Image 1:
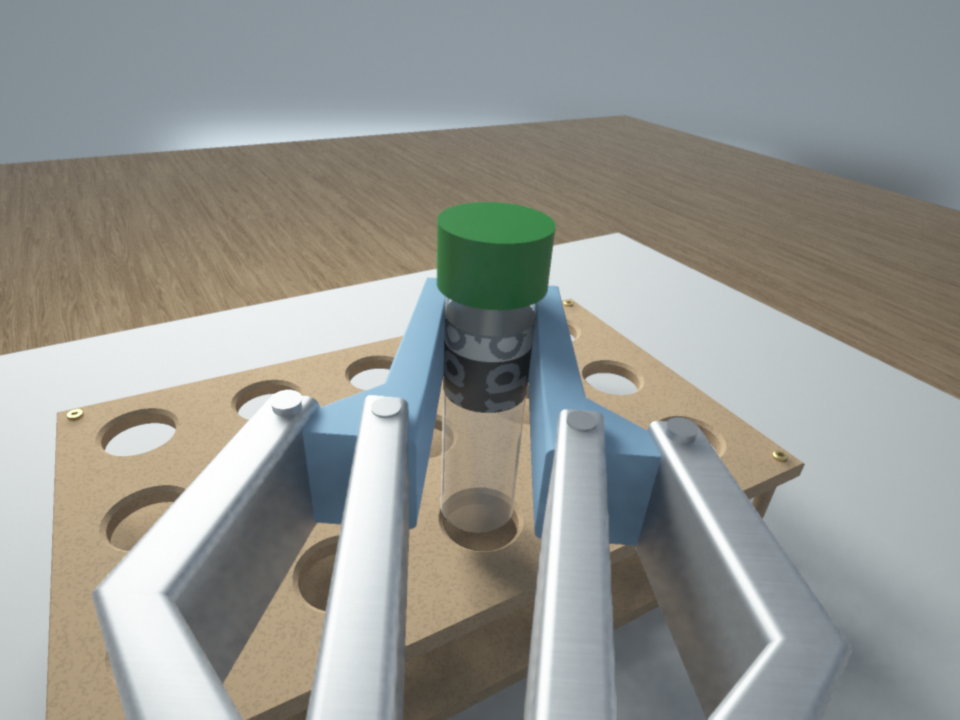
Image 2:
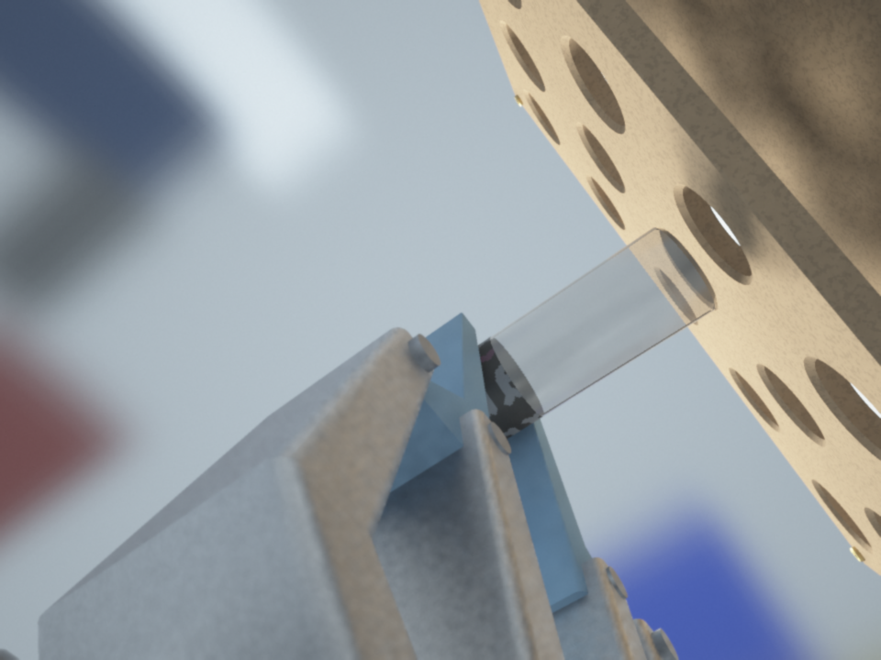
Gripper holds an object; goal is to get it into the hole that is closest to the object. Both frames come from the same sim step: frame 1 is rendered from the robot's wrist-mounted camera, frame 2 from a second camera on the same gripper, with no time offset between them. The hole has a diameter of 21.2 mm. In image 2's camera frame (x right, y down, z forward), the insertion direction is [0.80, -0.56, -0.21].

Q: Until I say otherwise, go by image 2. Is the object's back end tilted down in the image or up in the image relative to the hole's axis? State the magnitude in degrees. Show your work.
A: Leading end at [687, 266]
30 mm back along its center line: [554, 351]
If it were straight, that would be at [554, 351]
The difference has a component of 0.0 px up in the image
At about 4.98 px/mm, that's 0.0 / 4.98 = 0.0 mm
Its back end leans asin(0.0 / 30) = 0° that way
Final answer: 0°
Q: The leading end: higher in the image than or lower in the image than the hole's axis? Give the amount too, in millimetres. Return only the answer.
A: lower, 2.5 mm
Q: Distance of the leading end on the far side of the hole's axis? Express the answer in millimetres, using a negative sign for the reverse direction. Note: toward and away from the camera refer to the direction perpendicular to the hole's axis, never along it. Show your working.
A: Image 2: leading end at [687, 266], hole at [710, 234]
Image 1: leading end at [476, 507], hole at [481, 517]
Let g be the gap along the axis, d the offset away from image 2's camera, and s the offset downward in image 2
s ≈ 2.5 mm
In image 2 it looks 6.5 mm out along the axis: 0.97 g + 0.24 d = 6.5
In image 1 it looks 2.7 mm out along the axis: 0.68 g + 0.66 d - 0.32 s = 2.7
Solving: g = 7.2 mm, d = -2.1 mm
Final answer: -2.1
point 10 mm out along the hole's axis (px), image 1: [483, 491]
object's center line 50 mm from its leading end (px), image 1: [487, 346]
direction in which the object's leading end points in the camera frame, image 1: [-0.05, 0.84, 0.54]
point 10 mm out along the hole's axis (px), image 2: [664, 264]
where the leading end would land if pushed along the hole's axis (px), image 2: [721, 243]
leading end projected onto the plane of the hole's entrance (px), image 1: [475, 525]
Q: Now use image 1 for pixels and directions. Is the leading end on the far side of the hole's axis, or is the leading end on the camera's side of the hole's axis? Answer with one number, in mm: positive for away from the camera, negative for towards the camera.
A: -3.0
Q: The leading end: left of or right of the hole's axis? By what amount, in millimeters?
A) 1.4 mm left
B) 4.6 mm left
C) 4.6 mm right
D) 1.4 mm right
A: A
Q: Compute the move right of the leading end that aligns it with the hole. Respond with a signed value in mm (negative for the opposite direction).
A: 1.4
